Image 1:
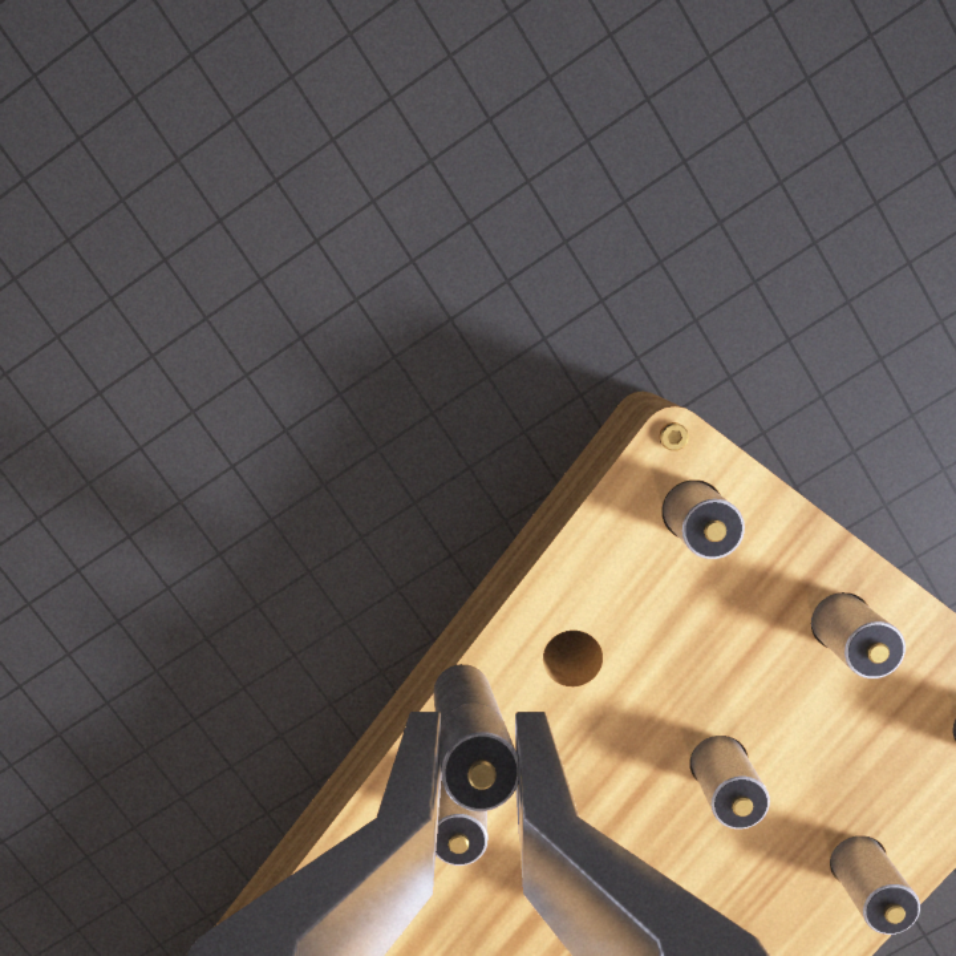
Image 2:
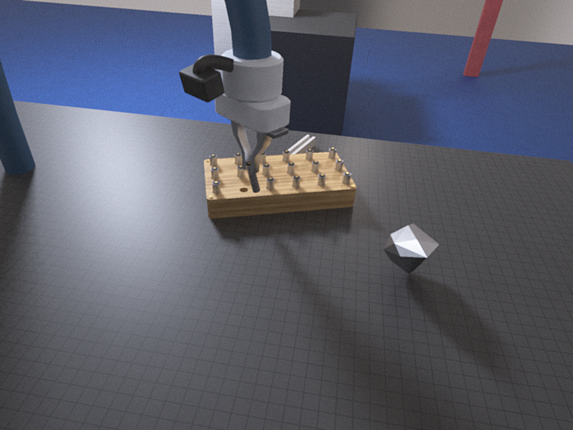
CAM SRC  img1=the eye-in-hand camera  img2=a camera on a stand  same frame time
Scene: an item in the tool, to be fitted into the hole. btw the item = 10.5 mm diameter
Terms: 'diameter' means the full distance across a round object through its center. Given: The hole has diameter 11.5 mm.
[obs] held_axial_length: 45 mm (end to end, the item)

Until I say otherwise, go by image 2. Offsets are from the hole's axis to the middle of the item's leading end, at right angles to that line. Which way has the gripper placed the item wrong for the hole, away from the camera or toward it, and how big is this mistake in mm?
Toward the camera, 13.0 mm.
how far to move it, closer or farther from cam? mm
farther, 13.0 mm
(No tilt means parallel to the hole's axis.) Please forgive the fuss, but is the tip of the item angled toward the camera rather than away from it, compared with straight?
No
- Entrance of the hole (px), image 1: [572, 658]
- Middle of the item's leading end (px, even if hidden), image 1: [461, 692]
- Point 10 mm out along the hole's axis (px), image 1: [578, 680]
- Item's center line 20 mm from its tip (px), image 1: [469, 722]
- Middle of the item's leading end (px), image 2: [256, 190]
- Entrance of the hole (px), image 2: [243, 189]
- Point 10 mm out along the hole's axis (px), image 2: [243, 183]
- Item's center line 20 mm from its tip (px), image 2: [253, 178]
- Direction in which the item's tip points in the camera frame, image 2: [0.15, 0.73, 0.67]
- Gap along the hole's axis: 7.6 mm
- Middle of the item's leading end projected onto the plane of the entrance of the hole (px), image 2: [256, 195]
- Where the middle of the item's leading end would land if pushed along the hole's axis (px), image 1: [462, 675]
